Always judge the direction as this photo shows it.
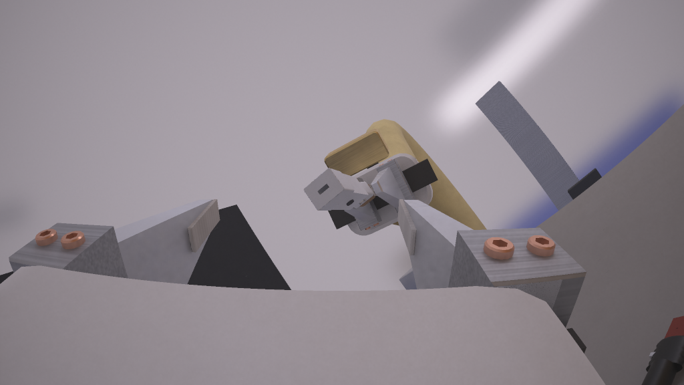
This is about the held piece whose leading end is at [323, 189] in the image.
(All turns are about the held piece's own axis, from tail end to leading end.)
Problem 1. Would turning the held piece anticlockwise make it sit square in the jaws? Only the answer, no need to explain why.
No

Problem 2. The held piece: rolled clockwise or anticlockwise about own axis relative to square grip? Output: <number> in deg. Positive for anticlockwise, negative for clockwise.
+12
